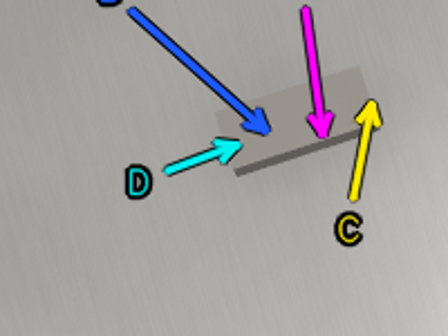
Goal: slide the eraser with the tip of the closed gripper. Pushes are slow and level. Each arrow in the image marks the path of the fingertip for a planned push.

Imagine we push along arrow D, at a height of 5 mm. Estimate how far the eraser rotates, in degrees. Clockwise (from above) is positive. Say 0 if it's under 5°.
0
